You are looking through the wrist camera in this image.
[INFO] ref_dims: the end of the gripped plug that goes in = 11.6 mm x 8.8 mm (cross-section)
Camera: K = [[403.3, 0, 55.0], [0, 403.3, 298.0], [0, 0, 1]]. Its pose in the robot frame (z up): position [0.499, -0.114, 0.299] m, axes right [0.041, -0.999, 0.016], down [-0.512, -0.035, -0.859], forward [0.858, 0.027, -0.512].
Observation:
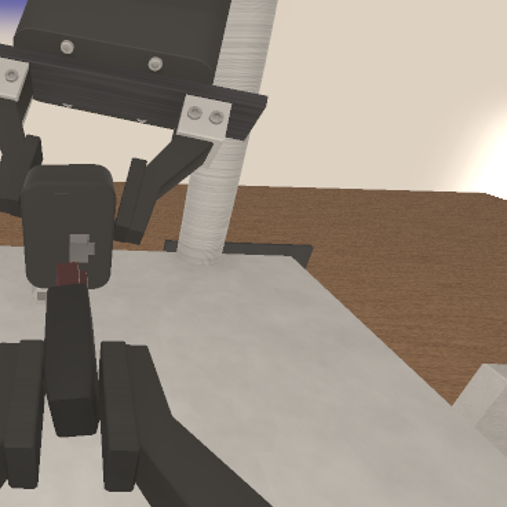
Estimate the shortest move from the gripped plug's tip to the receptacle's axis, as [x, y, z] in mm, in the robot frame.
[0.2, -3.1, -1.7]
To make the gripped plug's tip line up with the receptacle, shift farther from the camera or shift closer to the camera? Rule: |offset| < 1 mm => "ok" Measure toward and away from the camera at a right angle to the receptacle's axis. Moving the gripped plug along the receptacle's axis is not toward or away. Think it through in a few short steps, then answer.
Tip at (69, 278), receptacle at (78, 248)
Gap along the axis ≈ 21.9 mm
Pushed straight in, it lands at (70, 244)
Its miss has a component of 4.5 px closer to the camera
Scale that way ≈ 2.43 px/mm
Offset = 4.5 / 2.43 = 1.9 mm
So: Farther
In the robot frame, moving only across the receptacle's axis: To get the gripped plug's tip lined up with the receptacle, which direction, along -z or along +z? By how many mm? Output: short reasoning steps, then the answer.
Move right ≈ 3.1 mm, along [0.00, -1.00, 0.03]
Move farther from the camera ≈ 1.8 mm, along [0.10, -0.03, -0.99]
z: 3.1 × 0.03 + 1.8 × -0.99 = -1.7 mm
So: -z, 1.7 mm
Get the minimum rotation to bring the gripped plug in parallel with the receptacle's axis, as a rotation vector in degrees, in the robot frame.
[0, -1, -2]
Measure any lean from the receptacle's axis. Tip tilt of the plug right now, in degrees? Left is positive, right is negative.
+2°
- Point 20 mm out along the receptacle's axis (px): (79, 279)
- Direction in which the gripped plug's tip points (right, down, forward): [0.01, -0.58, 0.81]
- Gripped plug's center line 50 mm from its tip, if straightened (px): (66, 406)
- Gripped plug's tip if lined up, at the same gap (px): (79, 282)
